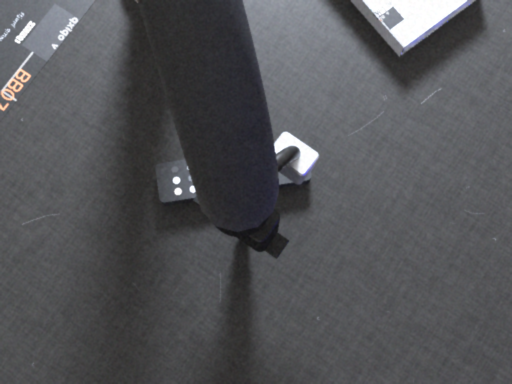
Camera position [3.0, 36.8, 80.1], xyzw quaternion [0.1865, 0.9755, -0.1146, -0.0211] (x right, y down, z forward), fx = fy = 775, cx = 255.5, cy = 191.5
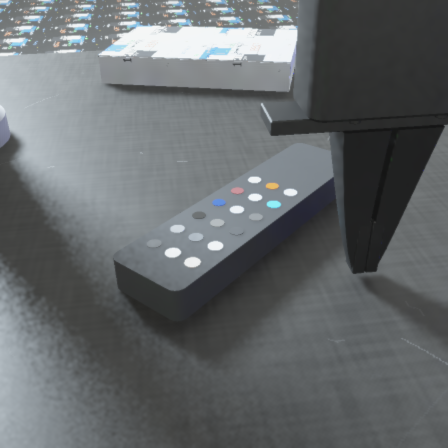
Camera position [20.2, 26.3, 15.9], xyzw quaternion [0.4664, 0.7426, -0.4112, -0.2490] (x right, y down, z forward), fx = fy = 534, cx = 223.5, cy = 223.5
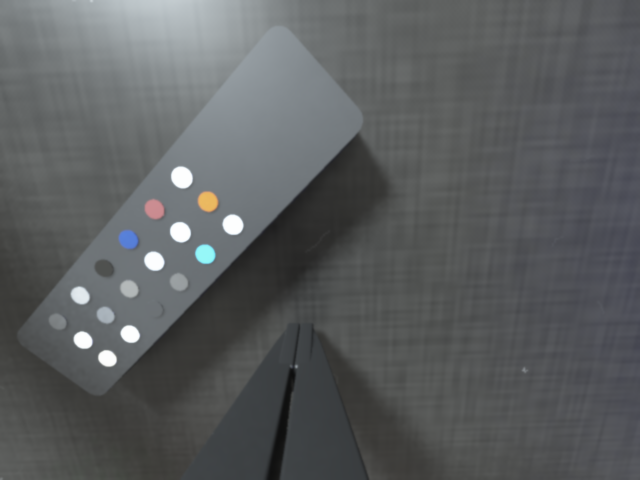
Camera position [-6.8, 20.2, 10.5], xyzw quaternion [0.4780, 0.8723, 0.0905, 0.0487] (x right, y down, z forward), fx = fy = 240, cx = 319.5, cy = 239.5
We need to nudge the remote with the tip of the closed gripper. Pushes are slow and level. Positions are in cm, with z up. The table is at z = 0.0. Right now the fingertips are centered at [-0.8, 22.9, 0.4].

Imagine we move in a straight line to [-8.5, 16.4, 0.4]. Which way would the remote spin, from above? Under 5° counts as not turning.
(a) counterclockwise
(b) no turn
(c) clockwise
a

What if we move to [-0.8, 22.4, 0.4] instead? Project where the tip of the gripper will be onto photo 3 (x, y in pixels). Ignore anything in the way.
[291, 327]
